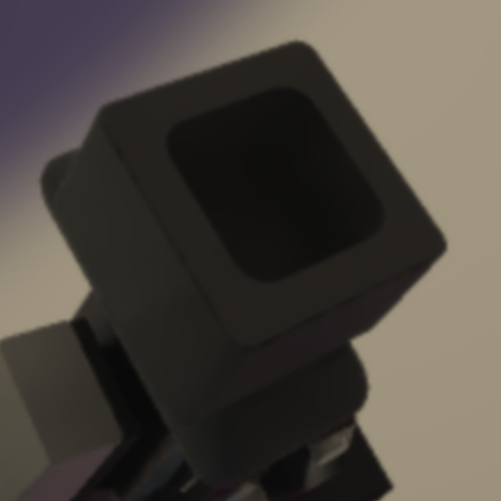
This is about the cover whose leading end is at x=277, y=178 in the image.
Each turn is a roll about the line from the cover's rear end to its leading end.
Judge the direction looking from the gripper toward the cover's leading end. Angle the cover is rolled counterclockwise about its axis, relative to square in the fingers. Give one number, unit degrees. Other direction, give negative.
-4
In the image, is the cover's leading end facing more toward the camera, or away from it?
Toward
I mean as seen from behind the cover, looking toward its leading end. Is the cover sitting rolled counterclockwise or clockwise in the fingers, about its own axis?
Clockwise
